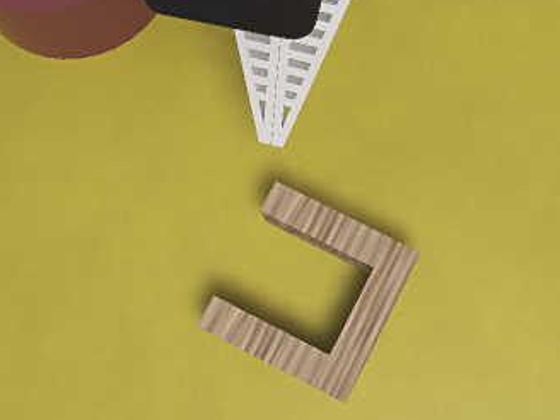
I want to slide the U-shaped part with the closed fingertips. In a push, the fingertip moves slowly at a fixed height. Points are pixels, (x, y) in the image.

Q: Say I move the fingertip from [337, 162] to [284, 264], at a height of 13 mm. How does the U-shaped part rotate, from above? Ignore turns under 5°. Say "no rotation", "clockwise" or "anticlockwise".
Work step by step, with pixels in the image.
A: In the image, it goes mostly down.
The center of mass is at [323, 299].
The push's line passes left of the center of mass.
Pushing down, left of the center of mass, turns it counterclockwise.
Answer: anticlockwise
